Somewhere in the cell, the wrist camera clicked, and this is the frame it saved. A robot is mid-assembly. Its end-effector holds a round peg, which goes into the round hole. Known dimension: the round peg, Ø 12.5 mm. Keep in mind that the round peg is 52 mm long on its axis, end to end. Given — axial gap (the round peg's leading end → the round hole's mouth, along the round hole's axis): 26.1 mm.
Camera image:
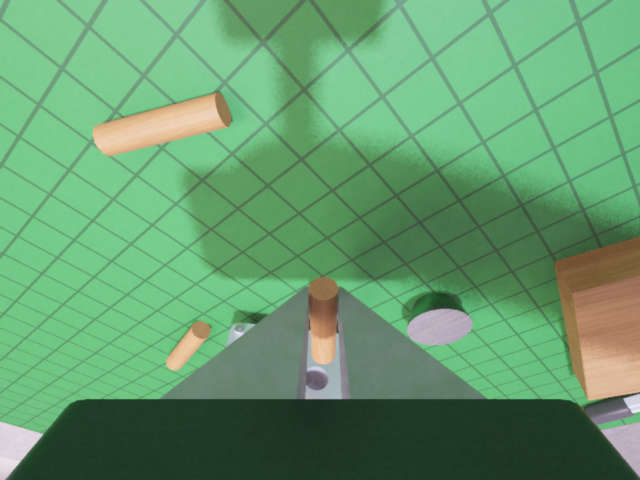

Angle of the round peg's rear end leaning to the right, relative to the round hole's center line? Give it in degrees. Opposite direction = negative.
-9
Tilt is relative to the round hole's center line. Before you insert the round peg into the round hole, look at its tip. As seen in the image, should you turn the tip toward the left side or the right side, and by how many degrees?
The left side, 9 degrees
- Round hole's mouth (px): (316,378)
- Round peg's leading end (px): (323,353)
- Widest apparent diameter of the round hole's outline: 25 px
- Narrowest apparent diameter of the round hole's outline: 23 px
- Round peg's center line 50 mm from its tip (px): (323,291)
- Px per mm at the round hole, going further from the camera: 1.7
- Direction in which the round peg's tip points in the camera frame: [0.00, 0.73, 0.68]
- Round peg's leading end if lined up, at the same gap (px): (323,354)
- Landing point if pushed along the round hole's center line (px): (315,376)
